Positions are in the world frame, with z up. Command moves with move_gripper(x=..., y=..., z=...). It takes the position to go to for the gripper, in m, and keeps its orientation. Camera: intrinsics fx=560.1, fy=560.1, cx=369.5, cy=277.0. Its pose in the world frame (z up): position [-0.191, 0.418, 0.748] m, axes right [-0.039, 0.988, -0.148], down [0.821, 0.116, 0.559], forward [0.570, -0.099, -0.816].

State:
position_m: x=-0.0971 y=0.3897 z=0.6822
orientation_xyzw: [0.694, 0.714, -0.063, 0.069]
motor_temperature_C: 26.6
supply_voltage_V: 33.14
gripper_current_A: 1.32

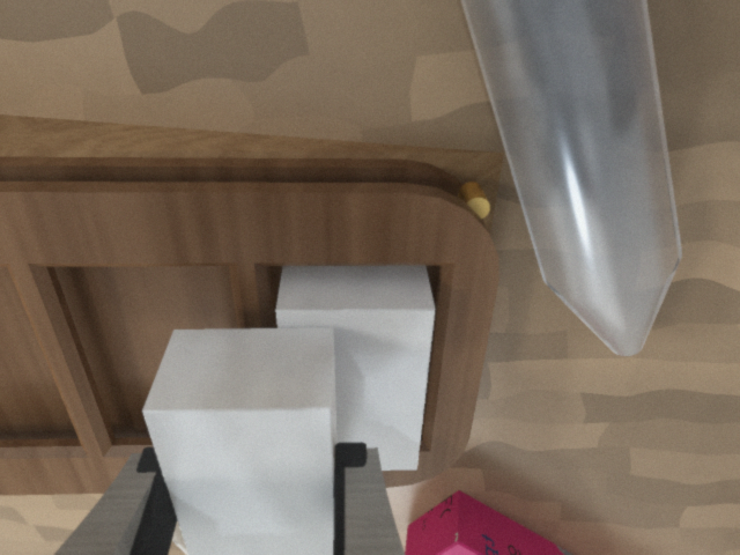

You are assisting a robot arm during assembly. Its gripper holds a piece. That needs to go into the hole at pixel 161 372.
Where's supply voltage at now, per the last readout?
33.14 V
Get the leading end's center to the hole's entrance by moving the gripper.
move_gripper(x=-0.1003, y=0.3644, z=0.6774)
